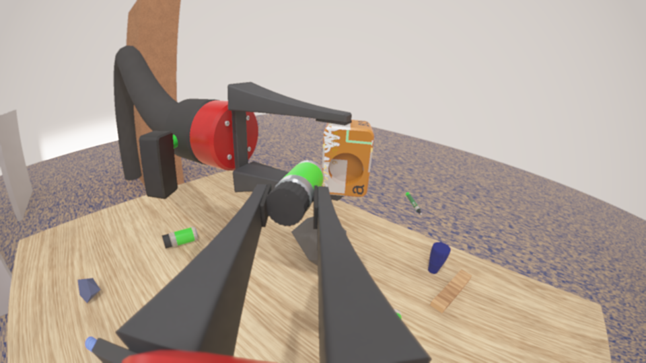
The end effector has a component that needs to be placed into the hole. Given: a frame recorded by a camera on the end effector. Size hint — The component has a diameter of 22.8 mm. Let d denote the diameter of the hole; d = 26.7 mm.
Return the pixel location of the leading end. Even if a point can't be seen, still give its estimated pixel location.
(309, 175)
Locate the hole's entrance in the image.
(345, 169)
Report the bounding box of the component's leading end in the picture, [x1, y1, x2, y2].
[296, 162, 322, 187]
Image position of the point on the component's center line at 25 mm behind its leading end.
(300, 186)
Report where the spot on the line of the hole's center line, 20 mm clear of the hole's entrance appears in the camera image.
(345, 180)
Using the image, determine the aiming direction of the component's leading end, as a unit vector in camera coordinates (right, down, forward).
[0.18, -0.32, 0.93]
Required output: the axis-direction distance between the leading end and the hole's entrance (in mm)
12
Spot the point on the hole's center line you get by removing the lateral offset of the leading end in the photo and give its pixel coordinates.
(345, 176)
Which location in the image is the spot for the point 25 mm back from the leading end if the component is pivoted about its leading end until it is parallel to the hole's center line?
(303, 190)
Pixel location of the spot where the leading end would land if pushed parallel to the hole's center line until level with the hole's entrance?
(311, 168)
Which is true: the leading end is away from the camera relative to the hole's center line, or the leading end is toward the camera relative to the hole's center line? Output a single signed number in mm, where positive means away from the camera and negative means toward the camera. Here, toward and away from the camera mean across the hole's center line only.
5
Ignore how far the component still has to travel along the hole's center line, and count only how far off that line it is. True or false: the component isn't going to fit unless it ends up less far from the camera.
True
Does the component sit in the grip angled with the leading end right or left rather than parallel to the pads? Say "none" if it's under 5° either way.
right
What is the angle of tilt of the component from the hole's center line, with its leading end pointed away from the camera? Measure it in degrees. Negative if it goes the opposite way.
5.0
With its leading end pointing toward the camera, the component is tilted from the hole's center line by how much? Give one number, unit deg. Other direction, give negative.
-5.0
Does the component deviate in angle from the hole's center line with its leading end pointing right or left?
right
